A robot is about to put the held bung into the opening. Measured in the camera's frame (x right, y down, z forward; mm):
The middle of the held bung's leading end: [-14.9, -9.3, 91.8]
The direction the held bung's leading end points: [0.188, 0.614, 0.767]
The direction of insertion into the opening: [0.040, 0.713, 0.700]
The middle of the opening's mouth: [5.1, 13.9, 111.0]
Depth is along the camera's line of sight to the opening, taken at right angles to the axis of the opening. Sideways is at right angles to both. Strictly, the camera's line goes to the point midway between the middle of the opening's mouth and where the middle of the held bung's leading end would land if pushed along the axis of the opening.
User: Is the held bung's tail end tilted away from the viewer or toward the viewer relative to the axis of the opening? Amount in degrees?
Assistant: 6 deg toward
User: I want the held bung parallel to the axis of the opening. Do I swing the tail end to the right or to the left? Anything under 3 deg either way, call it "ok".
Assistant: Right
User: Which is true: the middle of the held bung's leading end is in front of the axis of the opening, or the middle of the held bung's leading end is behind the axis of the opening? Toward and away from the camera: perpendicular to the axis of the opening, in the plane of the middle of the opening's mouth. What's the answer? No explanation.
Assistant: Behind
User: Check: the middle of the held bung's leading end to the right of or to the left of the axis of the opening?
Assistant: Left
